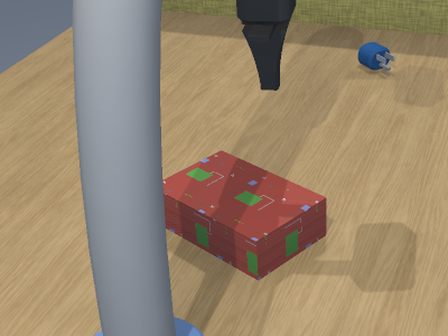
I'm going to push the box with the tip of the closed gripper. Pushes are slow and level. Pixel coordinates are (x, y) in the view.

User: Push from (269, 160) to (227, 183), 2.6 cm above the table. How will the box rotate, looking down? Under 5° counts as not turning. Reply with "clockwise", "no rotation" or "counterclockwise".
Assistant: counterclockwise
